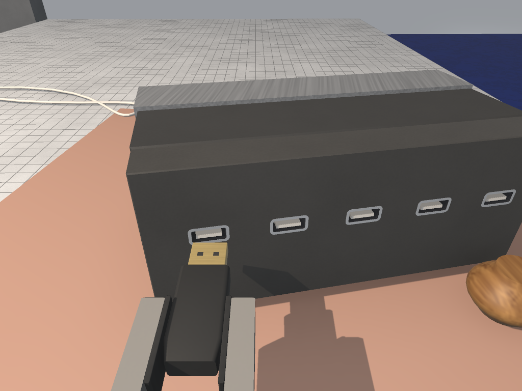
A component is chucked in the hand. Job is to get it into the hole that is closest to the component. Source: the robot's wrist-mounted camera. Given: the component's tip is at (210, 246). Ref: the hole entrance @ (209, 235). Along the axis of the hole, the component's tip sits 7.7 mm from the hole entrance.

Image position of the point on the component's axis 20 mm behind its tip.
(203, 292)

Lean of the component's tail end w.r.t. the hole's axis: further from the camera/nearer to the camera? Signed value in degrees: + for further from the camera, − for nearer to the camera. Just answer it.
2

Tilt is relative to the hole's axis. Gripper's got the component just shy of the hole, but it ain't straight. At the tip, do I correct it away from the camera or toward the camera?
Away

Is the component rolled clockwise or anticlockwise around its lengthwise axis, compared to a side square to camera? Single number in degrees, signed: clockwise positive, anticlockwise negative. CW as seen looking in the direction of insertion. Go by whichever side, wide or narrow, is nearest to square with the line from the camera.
-11

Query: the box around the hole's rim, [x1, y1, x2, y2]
[190, 227, 226, 242]

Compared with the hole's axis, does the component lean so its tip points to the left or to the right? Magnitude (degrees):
12° right

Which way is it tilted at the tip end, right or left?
right

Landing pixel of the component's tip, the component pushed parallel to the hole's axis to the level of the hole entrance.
(208, 233)

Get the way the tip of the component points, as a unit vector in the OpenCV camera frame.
[0.00, -0.58, 0.81]
